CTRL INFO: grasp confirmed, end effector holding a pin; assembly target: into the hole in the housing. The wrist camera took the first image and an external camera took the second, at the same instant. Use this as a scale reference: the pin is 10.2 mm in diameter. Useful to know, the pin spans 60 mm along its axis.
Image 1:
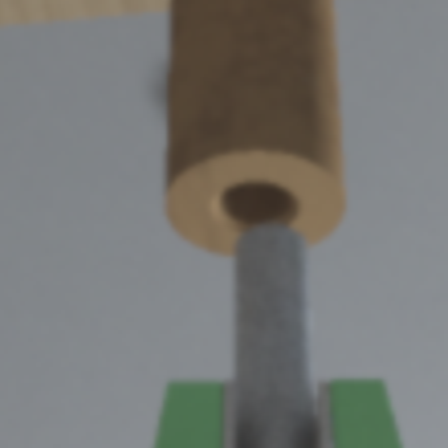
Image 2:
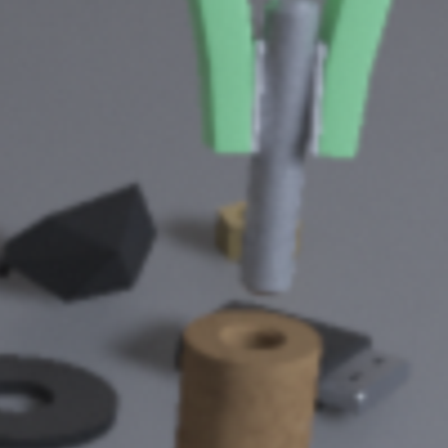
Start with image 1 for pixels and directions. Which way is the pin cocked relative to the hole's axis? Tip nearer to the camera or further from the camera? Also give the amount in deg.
0 degrees
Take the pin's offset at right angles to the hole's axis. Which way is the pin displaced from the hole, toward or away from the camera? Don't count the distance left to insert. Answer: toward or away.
toward
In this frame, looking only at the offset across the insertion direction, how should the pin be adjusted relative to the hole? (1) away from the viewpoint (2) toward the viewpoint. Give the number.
1
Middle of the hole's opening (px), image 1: (255, 208)
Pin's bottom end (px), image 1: (270, 236)
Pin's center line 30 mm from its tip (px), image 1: (274, 432)
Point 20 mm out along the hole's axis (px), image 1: (257, 327)
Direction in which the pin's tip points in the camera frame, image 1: [-0.01, -0.88, 0.48]
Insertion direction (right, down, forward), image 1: [-0.01, -0.88, 0.48]
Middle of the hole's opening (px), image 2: (252, 337)
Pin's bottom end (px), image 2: (264, 289)
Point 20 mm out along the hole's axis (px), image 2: (262, 241)
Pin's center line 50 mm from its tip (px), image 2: (288, 47)
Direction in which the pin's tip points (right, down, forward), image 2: [-0.14, 0.94, 0.30]
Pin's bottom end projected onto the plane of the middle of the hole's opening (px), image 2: (260, 328)
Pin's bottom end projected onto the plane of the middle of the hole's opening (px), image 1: (269, 189)
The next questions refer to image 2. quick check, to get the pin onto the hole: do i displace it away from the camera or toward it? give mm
toward the camera, 4.8 mm
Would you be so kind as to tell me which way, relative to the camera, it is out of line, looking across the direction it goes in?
Away from the camera
